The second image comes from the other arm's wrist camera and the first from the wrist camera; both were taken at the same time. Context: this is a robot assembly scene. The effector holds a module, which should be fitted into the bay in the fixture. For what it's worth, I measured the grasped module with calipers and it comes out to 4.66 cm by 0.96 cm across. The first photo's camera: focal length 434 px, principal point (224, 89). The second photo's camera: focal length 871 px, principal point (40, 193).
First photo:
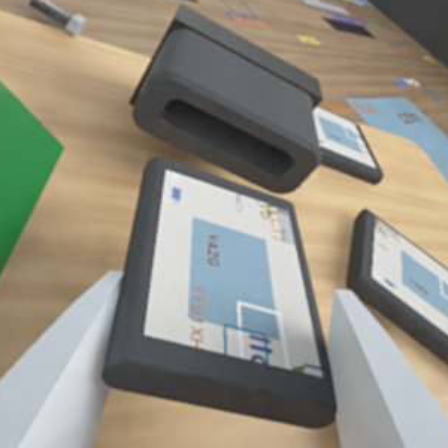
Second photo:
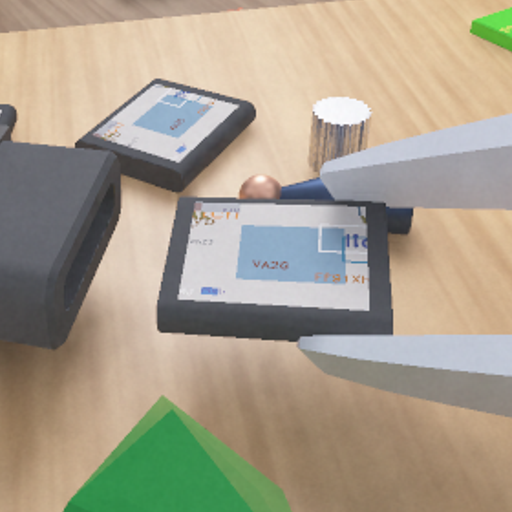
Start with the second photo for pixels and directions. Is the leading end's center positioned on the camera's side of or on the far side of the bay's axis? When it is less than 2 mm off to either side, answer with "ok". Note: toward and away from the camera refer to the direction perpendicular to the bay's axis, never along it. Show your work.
The second photo: leading end at (169, 260), bay at (91, 242)
The first photo: leading end at (221, 190), bay at (229, 139)
Let g be the gap along the axis, d the offset away from the second photo's camera, and s the offset downward in the second photo
s ≈ 1.8 mm
In the second photo it looks 21.2 mm out along the axis: 0.96 g + 0.26 d = 21.2
In the first photo it looks 14.8 mm out along the axis: 0.61 g + 0.73 d + 0.32 s = 14.8
Solving: g = 21.7 mm, d = 1.3 mm
Answer: ok
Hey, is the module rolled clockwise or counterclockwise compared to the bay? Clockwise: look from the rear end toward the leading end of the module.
counterclockwise
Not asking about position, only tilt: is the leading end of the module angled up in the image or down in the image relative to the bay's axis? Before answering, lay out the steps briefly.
Leading end at (169, 260)
50 mm back along its center line: (369, 269)
If it were straight, that would be at (368, 288)
The difference has a component of 19.1 px up in the image
At about 4.03 px/mm, that's 19.1 / 4.03 = 4.7 mm
Its rear end leans asin(4.7 / 50) = 5° that way, so its leading end points down in the image
Answer: down
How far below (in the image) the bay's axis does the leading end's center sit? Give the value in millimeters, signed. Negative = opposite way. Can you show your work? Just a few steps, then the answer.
Leading end at (169, 260), bay at (91, 242)
Gap along the axis ≈ 21.5 mm
Pushed straight in, it lands at (92, 249)
Its miss has a component of 6.6 px down in the image
Scale that way ≈ 3.66 px/mm
Offset = 6.6 / 3.66 = 1.8 mm
Answer: 1.8
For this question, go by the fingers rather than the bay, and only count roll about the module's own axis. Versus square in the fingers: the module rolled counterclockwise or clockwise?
clockwise
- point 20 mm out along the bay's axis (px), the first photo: (225, 181)
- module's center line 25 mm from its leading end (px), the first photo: (223, 263)
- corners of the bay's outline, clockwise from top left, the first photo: (172, 95), (299, 159), (281, 179), (157, 119)
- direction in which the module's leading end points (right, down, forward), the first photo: [-0.03, -0.50, 0.87]
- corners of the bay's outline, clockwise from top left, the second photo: (113, 177), (115, 207), (66, 316), (62, 284)
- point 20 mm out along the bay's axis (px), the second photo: (163, 252)
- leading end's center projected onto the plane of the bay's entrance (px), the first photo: (226, 144)
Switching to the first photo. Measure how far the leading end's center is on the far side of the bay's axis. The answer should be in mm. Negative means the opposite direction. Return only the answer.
2.2
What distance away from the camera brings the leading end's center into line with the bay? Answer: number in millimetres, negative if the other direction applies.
-2.2
